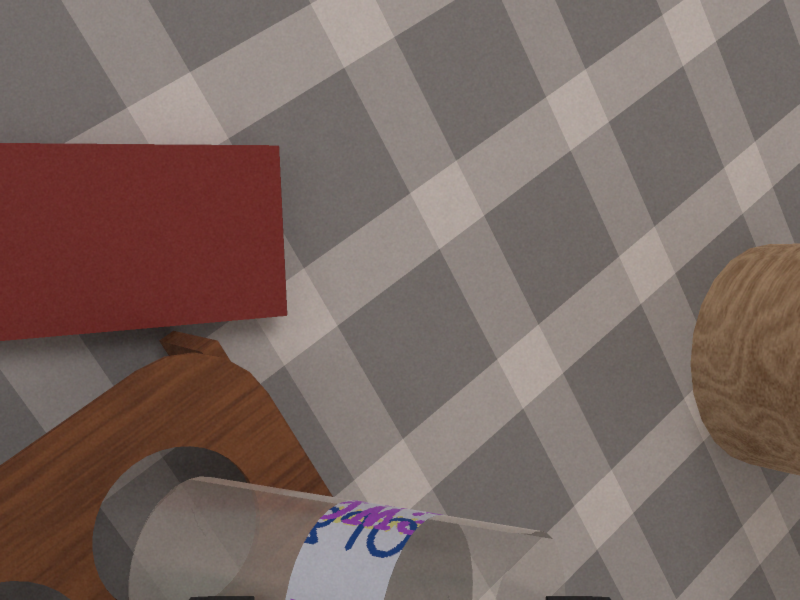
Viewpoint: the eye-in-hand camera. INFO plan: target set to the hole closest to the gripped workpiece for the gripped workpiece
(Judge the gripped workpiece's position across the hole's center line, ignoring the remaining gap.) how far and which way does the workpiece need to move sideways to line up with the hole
1.9 mm right
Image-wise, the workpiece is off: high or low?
Low
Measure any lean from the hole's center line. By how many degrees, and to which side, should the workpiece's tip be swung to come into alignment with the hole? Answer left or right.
29 degrees, right
